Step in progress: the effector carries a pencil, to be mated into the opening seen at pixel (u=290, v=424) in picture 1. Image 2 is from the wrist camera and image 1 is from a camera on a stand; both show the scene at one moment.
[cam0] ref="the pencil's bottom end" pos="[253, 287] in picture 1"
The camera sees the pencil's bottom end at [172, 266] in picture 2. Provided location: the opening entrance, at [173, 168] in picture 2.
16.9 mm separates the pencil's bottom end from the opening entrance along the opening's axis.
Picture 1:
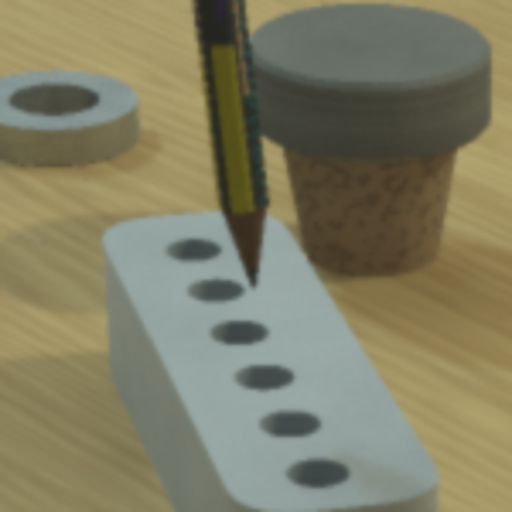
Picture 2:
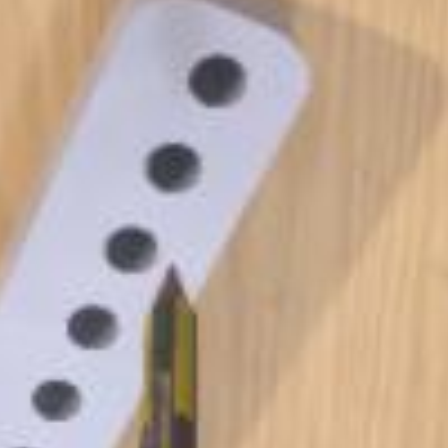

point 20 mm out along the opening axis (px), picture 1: [286, 284]
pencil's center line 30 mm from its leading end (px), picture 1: [225, 58]
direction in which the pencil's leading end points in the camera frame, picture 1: [0.07, 0.91, 0.42]
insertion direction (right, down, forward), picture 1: [-0.04, 0.83, 0.56]
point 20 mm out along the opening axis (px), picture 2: [177, 226]
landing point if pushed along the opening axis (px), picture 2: [169, 214]
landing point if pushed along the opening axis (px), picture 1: [257, 403]
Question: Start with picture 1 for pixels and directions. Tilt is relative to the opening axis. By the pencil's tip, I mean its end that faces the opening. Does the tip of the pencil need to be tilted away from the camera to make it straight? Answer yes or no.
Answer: yes
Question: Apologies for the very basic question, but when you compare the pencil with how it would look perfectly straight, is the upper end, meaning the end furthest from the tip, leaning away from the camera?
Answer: Yes
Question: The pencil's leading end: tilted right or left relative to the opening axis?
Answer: right
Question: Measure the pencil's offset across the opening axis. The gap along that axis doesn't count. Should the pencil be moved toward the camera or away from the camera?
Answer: toward the camera
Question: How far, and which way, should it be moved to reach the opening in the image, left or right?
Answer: 4 mm right
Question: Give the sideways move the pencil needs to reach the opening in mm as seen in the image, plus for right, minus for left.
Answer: +4 mm
